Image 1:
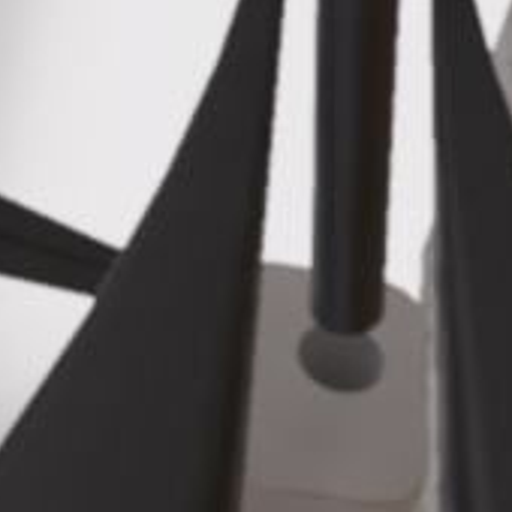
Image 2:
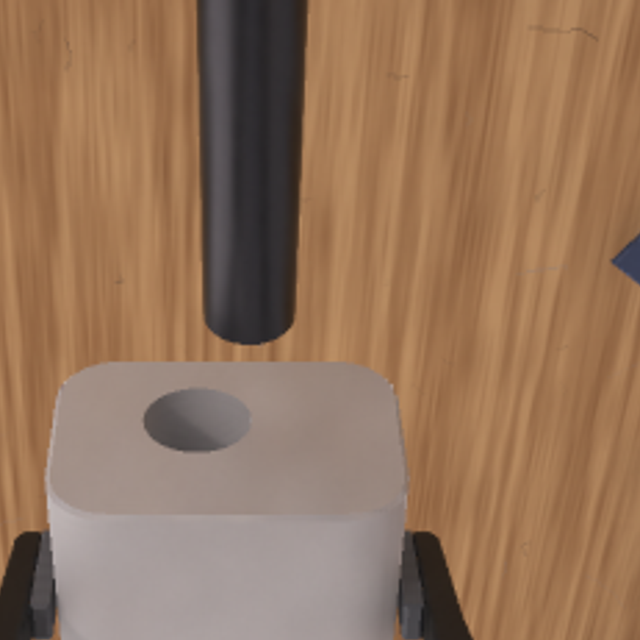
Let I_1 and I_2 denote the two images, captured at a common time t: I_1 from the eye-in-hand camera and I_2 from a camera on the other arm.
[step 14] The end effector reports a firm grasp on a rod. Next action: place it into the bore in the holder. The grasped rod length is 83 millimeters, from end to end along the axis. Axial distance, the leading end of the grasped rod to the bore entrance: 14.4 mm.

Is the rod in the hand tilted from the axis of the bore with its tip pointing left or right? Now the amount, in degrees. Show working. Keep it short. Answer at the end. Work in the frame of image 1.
Tip at (347, 314)
30 mm back along its center line: (353, 139)
If it were straight, that would be at (399, 145)
The difference has a component of 45.6 px left
At about 8.29 px/mm, that's 45.6 / 8.29 = 5.5 mm
Its back end leans asin(5.5 / 30) = 11° that way, so its tip points right
Final answer: 11 degrees right
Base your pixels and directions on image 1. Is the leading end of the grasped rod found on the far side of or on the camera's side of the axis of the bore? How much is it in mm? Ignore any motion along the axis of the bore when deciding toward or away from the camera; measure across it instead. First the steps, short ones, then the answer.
Image 1: tip at (347, 314), bore at (341, 357)
Image 2: tip at (249, 321), bore at (197, 419)
Let g be the gap along the axis, d the offset away from image 1's camera, and s the offset to the right in image 1
s ≈ -0.9 mm
In image 1 it looks 5.4 mm out along the axis: 0.68 g + 0.73 d = 5.4
In image 2 it looks 5.7 mm across the axis (right is positive): -0.98 d + 0.22 s = 5.7
Solving: g = 14.4 mm, d = -6.0 mm
Final answer: 6.0 mm to the camera's side
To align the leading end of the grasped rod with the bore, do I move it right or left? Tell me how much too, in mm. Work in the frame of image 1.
0.9 mm right
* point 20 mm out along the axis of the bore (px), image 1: (372, 255)
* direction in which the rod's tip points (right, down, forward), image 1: [-0.03, 0.83, 0.56]
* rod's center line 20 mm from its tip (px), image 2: (250, 169)
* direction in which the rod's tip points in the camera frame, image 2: [0.00, 0.61, 0.79]
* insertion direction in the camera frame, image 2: [0.00, 0.75, 0.66]
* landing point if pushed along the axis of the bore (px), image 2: (248, 430)
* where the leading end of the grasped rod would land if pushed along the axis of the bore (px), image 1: (324, 387)
